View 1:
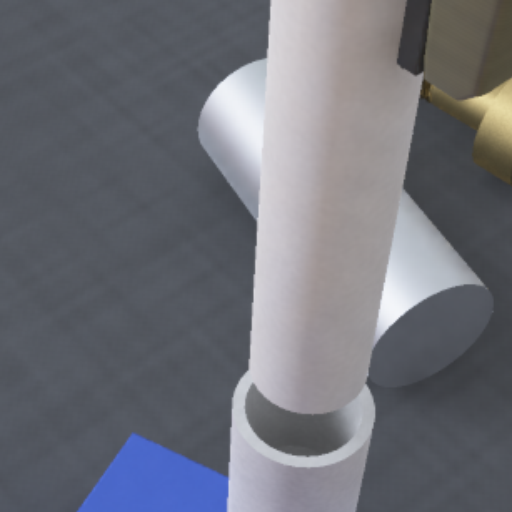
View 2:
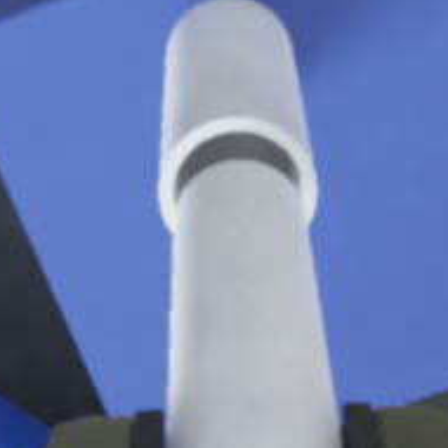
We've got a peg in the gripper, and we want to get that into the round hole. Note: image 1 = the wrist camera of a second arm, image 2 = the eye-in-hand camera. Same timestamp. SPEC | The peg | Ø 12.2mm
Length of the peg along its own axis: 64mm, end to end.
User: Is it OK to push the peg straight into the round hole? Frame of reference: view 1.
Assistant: Yes. It's lined up and straight, so guide it straight in.
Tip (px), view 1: [308, 365]
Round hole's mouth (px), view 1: [303, 407]
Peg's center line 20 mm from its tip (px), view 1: [324, 233]
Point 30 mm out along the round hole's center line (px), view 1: [327, 214]
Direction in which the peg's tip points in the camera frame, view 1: [0.03, 0.61, 0.79]
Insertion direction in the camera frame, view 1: [0.03, 0.61, 0.79]
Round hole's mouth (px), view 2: [238, 192]
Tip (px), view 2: [239, 221]
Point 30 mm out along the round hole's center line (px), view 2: [246, 324]
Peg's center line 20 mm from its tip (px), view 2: [245, 312]
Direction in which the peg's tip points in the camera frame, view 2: [-0.03, -0.27, 0.96]
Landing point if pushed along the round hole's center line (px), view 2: [238, 192]
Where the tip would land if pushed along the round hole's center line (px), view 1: [303, 407]
